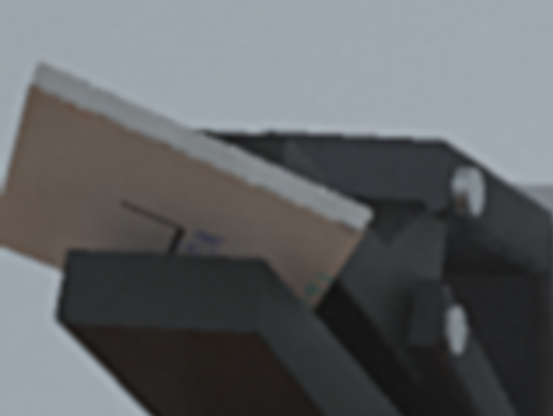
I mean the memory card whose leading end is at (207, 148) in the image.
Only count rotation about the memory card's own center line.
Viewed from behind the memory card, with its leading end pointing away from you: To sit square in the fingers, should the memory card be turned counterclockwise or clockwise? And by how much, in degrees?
10 degrees clockwise
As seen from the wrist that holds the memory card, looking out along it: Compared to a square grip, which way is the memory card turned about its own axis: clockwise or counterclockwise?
Counterclockwise
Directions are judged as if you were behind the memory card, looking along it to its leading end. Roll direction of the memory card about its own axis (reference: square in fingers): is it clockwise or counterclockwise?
Counterclockwise
